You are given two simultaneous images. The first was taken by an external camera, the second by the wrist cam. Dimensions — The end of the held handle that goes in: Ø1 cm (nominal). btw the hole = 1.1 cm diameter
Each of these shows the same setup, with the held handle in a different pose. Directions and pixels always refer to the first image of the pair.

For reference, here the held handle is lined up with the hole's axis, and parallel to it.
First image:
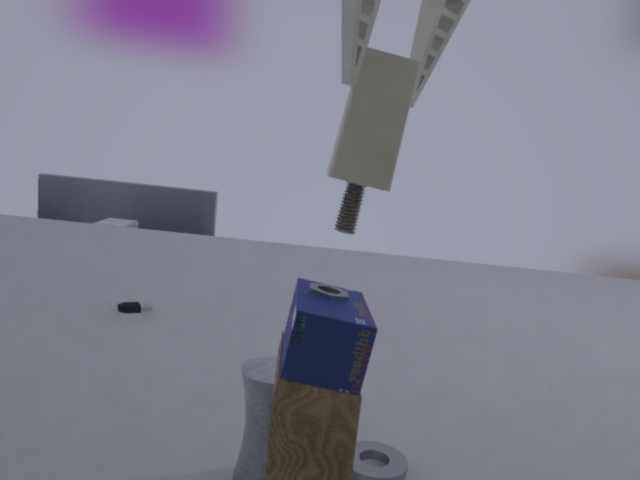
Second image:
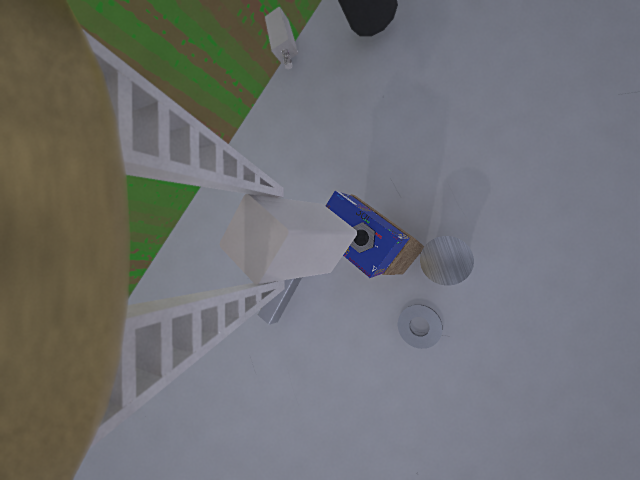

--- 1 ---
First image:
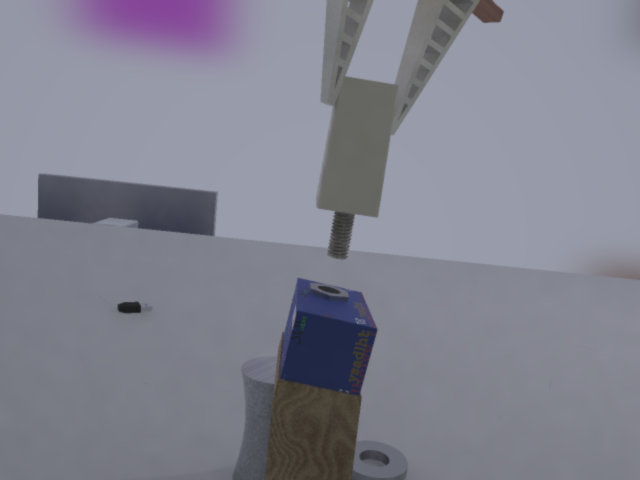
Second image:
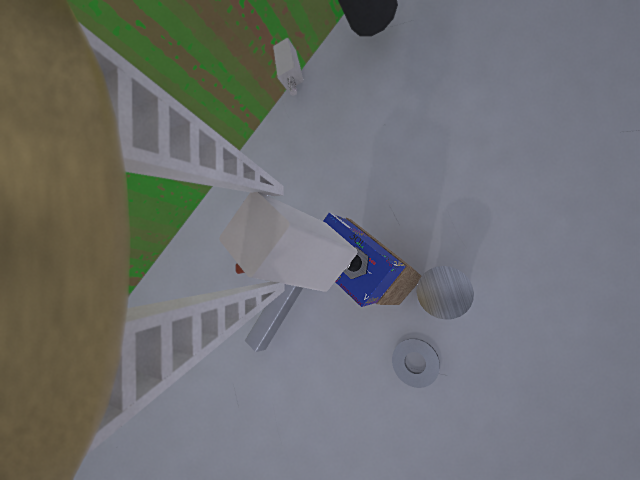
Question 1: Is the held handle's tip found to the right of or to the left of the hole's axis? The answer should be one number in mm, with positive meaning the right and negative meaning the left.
0
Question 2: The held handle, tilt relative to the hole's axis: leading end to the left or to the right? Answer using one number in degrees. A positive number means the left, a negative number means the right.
-4.6
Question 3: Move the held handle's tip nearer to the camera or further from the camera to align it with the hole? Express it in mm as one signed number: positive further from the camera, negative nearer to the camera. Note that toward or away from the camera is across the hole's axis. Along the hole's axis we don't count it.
0
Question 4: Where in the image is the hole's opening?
(329, 289)

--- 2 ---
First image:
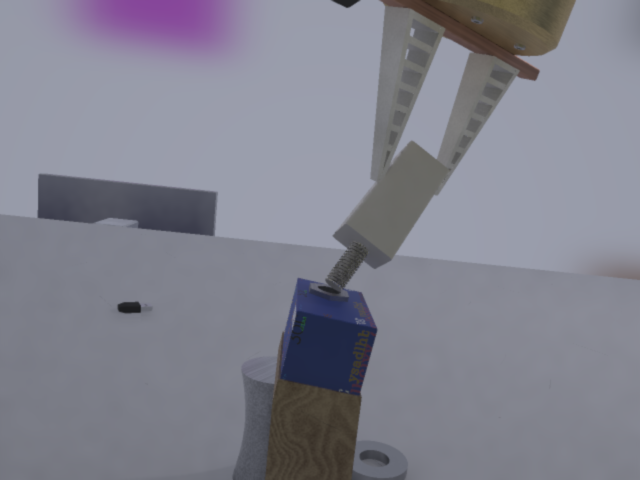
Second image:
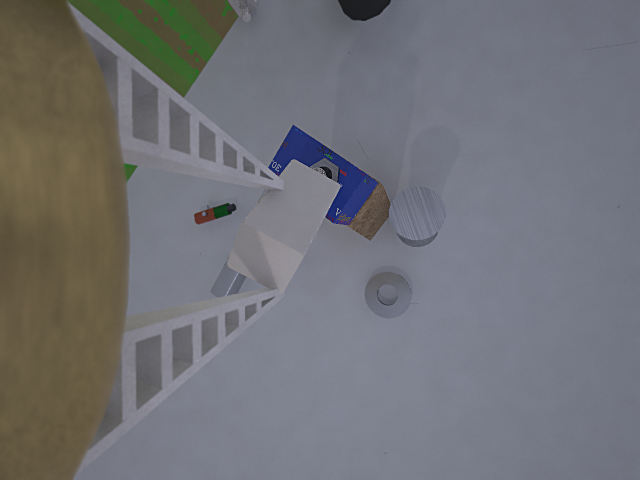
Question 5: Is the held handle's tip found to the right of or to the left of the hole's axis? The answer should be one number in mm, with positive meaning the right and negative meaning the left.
+1
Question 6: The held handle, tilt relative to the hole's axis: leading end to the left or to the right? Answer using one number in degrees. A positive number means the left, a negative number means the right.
+20.9
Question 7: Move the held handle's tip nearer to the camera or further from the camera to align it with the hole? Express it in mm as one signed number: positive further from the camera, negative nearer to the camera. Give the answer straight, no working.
+1
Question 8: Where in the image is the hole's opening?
(329, 289)

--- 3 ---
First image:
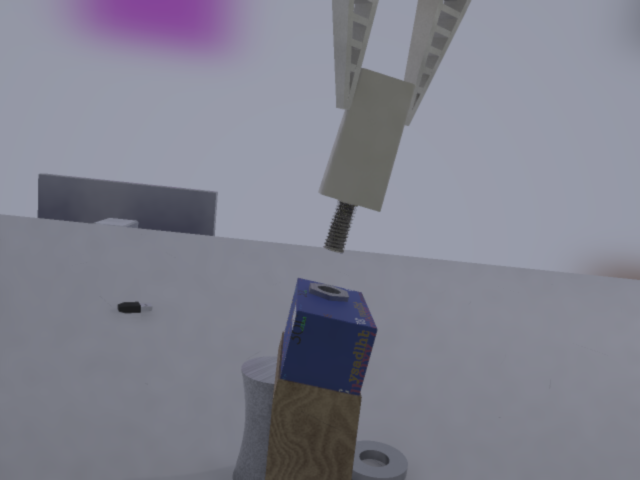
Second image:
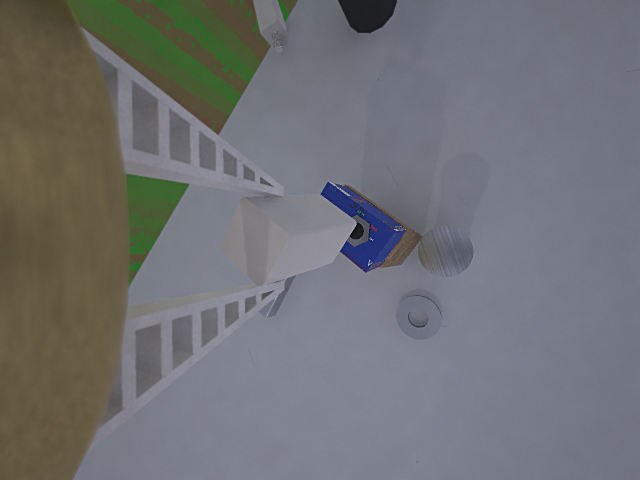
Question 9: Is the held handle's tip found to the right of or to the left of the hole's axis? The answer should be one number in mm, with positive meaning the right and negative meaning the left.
-3
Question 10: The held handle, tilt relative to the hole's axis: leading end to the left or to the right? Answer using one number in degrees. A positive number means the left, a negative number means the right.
+2.6
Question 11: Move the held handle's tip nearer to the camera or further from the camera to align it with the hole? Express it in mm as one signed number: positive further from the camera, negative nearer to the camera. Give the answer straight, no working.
+3
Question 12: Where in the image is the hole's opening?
(329, 289)

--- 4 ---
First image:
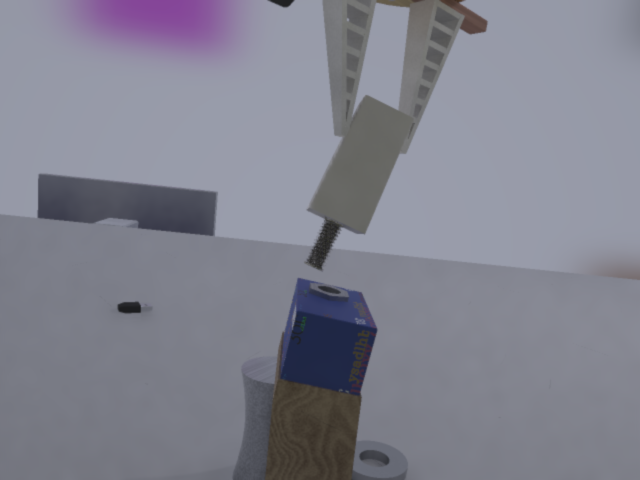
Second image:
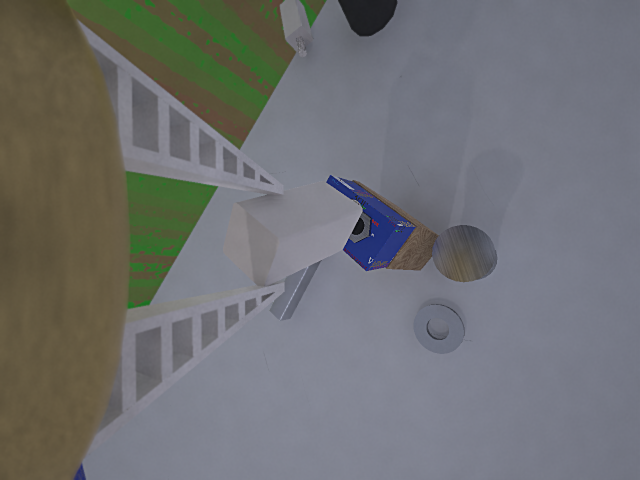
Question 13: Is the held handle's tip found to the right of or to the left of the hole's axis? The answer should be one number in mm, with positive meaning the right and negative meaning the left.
-10
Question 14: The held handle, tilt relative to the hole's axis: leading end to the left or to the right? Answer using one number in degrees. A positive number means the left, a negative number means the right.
+10.7
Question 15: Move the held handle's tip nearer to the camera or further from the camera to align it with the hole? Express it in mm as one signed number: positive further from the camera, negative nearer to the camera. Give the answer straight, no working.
+4
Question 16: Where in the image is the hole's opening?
(329, 289)
